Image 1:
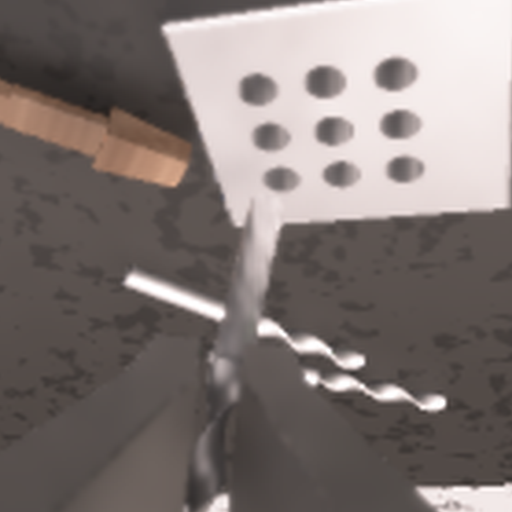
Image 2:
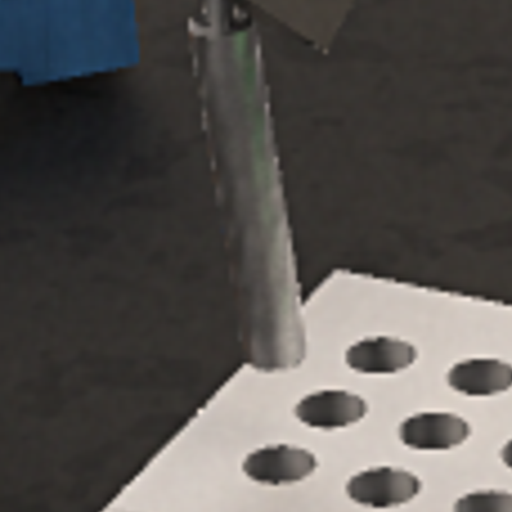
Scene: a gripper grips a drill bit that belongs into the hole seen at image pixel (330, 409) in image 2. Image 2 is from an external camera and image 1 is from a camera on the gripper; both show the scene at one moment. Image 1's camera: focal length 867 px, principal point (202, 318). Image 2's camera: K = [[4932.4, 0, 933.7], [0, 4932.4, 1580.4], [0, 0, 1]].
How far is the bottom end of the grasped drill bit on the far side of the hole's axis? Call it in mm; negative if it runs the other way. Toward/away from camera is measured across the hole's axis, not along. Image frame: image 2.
-5.5

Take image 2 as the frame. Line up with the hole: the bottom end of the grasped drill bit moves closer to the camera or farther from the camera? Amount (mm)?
5.5 mm farther

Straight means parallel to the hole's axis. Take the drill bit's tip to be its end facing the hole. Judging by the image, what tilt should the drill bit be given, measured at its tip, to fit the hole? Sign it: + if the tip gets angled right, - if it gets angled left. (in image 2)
-4°

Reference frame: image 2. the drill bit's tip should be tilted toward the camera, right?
no

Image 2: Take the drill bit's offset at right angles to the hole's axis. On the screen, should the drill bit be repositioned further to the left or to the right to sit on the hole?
It should be repositioned further to the right.

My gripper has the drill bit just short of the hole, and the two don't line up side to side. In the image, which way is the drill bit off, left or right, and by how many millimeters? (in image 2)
Left, 4.5 mm
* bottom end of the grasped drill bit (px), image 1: (267, 203)
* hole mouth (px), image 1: (270, 137)
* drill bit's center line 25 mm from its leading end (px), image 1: (240, 321)
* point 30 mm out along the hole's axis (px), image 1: (255, 279)
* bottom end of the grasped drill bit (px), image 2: (277, 360)
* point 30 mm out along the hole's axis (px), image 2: (304, 118)
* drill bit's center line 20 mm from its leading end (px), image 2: (244, 158)
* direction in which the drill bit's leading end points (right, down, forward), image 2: [0.07, 0.76, 0.65]
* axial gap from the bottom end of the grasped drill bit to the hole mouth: 8.7 mm
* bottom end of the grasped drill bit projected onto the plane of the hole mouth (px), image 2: (285, 442)
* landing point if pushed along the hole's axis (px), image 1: (270, 166)
